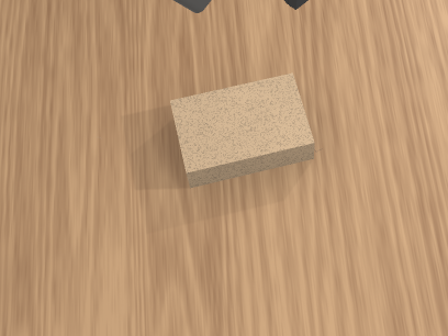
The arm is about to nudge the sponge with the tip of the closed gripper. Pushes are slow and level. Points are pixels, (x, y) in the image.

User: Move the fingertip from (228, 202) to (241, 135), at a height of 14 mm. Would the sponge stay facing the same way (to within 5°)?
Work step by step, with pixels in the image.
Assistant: In the image, it goes mostly up.
The center of mass is at (242, 129).
The push's line passes through the center of mass.
Pushing up, through the center of mass, slides it with almost no turn.
Answer: Yes.
